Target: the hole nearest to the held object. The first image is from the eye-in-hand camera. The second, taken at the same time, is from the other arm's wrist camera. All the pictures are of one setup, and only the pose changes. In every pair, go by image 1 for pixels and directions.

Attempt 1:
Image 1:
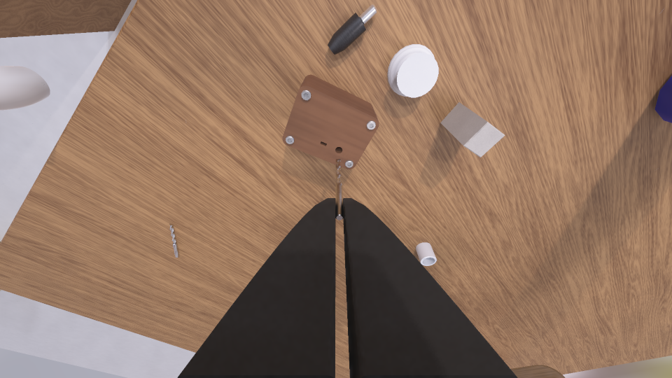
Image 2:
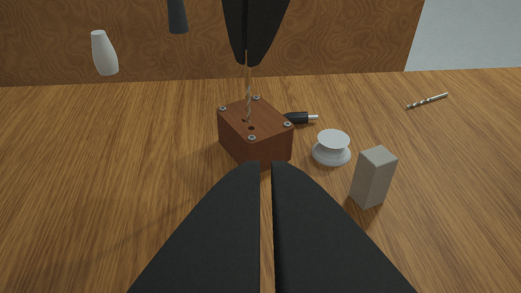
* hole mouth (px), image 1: (338, 150)
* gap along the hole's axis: 8 mm

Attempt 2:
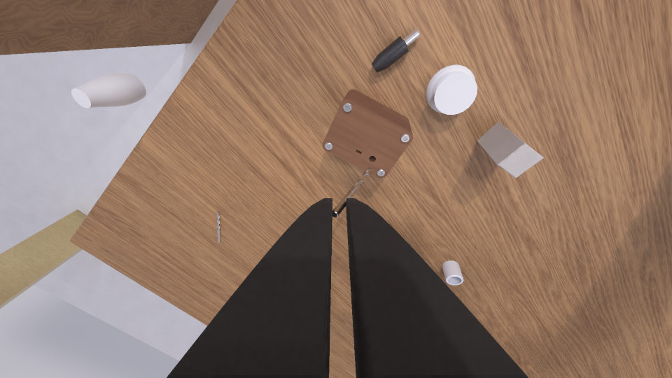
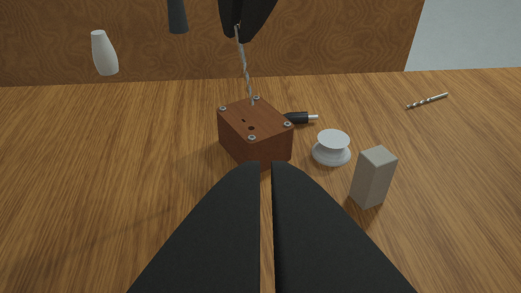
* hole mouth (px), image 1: (372, 159)
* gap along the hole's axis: 21 mm
